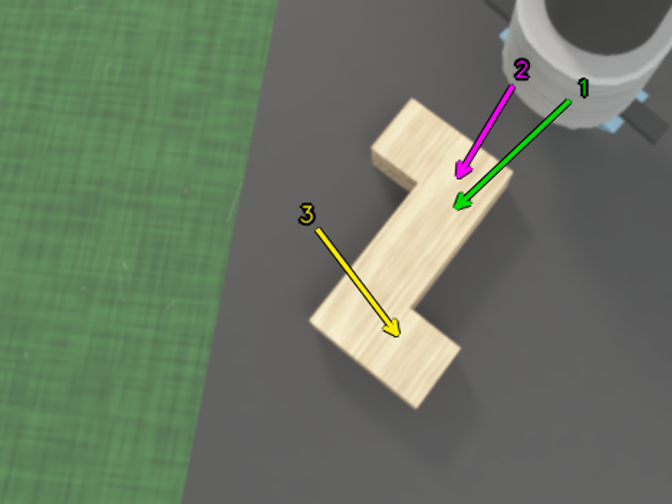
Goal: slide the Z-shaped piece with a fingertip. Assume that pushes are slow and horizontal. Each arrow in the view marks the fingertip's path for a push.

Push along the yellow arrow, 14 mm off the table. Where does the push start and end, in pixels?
From [318, 230] to [396, 333]

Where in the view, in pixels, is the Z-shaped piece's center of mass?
[413, 250]

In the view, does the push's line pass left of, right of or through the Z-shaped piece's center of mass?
Left of it

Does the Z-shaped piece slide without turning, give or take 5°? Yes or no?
No
